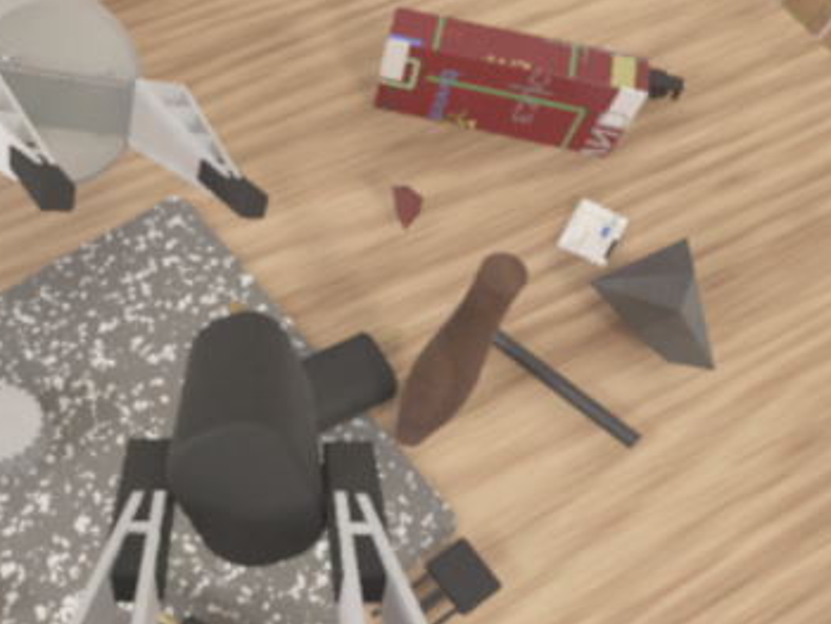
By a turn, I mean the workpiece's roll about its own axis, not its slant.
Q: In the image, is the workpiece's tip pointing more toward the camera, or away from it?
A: away
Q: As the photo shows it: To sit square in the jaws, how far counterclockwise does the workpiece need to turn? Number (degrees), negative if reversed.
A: -25
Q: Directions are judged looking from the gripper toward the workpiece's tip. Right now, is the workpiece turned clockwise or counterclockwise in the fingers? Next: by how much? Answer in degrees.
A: counterclockwise, 25 degrees
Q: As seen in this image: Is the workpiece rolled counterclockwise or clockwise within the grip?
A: counterclockwise
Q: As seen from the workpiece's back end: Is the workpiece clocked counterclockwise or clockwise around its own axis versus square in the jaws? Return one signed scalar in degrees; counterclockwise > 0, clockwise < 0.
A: 25
